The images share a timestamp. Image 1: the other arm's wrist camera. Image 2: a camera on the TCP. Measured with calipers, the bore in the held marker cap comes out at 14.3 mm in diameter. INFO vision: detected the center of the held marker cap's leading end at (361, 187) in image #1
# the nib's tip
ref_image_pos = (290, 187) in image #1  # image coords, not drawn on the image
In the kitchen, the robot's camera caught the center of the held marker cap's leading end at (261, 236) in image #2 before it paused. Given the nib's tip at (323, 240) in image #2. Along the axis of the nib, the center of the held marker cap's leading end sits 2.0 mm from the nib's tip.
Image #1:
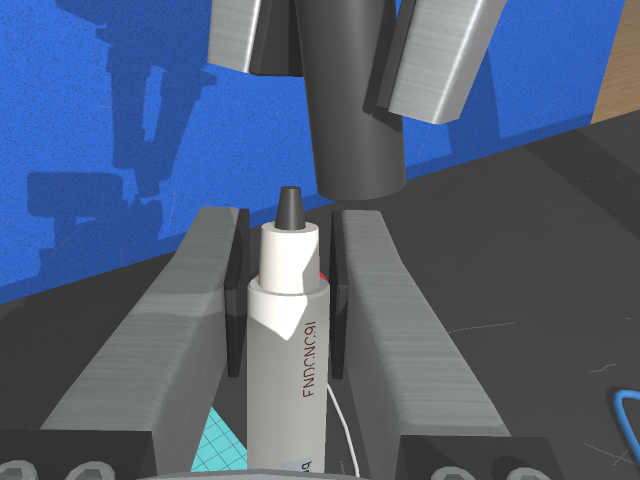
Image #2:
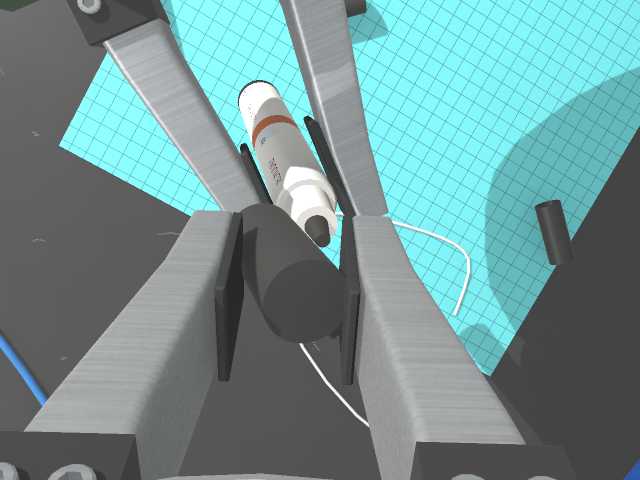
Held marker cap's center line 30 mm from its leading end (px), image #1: (346, 18)
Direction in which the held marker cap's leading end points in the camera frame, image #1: [0.11, 0.92, 0.38]
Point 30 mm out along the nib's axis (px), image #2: (354, 308)
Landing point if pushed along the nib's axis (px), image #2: (260, 232)
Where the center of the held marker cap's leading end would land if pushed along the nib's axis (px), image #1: (361, 197)
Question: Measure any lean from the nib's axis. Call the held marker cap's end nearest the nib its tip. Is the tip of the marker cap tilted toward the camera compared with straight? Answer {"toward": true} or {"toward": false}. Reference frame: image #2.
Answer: {"toward": false}
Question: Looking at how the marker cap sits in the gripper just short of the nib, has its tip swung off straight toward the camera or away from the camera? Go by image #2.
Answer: Its tip has swung 8.3° away from the camera.
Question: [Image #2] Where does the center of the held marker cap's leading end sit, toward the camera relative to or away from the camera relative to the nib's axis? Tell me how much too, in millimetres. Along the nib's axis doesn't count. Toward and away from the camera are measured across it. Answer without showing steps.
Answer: Toward, 8.6 mm
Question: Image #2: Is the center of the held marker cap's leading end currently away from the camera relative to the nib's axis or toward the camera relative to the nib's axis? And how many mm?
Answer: Toward, 8.6 mm
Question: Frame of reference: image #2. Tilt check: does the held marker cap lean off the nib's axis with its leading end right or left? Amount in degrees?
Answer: Left, 7.6°
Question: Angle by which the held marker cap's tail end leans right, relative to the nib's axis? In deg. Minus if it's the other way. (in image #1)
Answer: -7.8
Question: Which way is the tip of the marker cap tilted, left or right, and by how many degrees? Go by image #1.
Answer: Right, 7.8 degrees
